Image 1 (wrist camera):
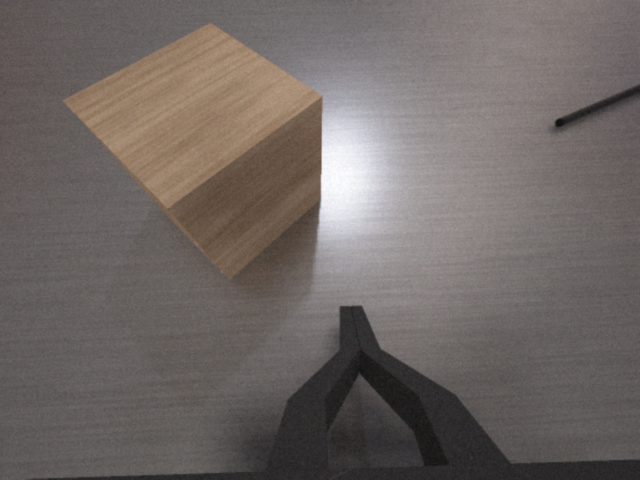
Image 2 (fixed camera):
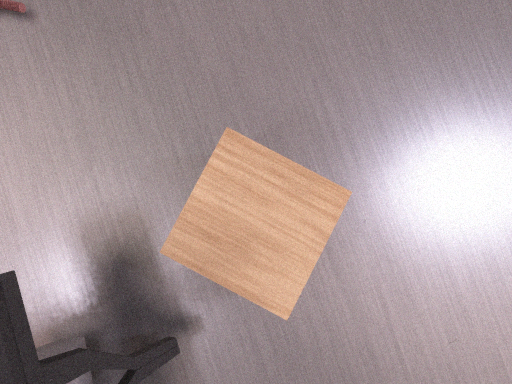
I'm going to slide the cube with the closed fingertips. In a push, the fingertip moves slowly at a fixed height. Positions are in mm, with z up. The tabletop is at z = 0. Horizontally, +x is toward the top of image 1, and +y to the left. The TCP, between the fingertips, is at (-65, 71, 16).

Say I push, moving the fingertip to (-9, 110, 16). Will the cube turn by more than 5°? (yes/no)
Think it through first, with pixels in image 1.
The push goes from (350, 316) to (264, 197).
In image 1, it goes mostly up.
The center of mass is at (220, 160). Projected to the push's height, it's at (230, 181).
The push's line passes right of the center of mass.
Pushing up, right of the center of mass, turns it counterclockwise.
Answer: yes

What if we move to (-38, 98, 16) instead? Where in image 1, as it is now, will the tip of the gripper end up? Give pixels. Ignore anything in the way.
(285, 254)

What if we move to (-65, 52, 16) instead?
(396, 316)

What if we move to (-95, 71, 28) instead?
(358, 405)

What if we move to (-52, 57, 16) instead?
(381, 284)
